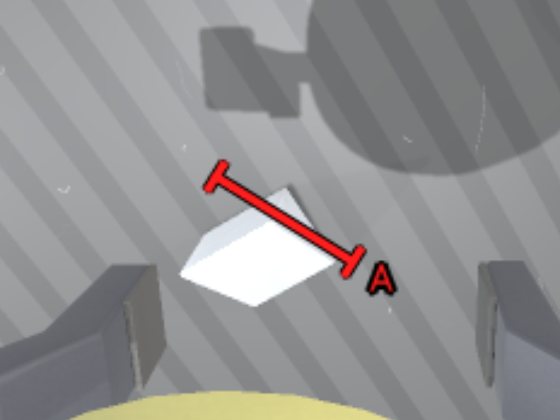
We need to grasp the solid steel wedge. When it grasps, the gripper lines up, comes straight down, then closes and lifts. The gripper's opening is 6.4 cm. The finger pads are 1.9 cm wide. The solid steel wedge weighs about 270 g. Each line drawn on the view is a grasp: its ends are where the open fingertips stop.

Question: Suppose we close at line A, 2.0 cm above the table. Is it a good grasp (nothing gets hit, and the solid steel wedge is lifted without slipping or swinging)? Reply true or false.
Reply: false
